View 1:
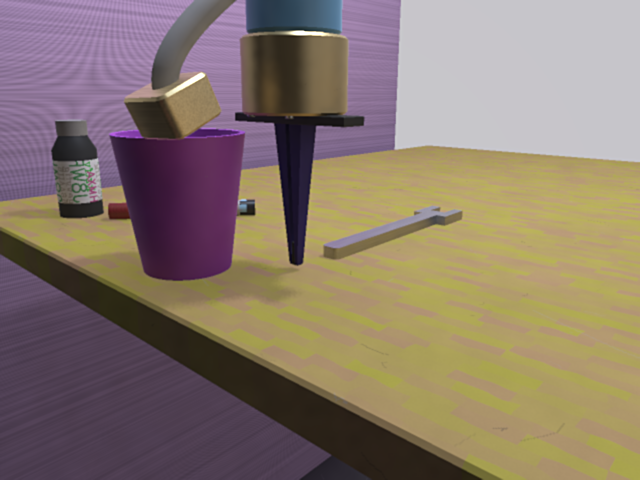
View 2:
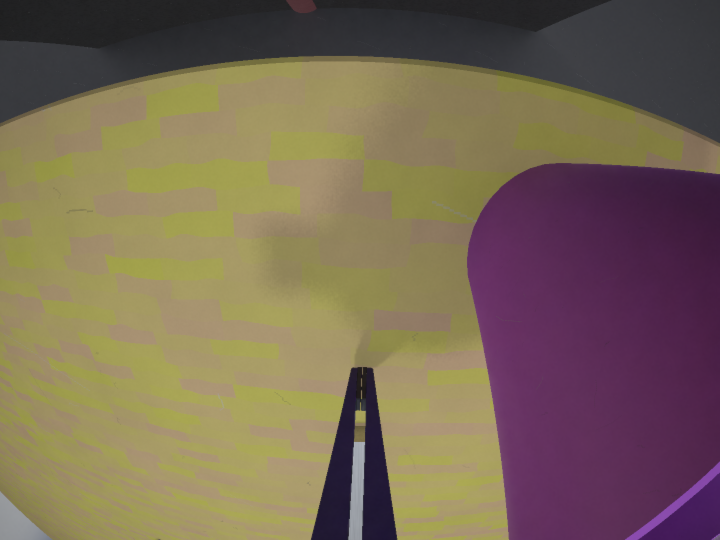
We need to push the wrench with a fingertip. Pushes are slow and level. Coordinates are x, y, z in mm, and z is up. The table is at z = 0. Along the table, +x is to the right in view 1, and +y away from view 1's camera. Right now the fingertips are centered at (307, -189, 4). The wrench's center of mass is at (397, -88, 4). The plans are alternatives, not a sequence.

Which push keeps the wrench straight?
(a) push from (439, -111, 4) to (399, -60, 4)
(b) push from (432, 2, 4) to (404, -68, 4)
(b)

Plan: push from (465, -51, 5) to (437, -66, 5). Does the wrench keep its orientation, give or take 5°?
Yes.

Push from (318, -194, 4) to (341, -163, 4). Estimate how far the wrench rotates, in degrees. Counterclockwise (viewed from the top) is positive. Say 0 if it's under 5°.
0

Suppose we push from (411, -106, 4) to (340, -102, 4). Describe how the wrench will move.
It slides, and turns clockwise by about 25° (seen from above).

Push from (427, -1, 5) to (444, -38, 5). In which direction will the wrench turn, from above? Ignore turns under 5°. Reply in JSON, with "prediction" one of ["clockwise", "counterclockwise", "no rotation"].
{"prediction": "clockwise"}

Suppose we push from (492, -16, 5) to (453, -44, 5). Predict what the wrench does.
It slides along with almost no turn.

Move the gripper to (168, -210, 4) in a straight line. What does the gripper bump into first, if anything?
The cup

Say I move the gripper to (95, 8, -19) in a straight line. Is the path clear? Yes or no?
No

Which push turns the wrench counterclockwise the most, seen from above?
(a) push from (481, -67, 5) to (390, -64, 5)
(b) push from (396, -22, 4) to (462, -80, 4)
(a)

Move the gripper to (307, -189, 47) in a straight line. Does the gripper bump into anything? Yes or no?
No
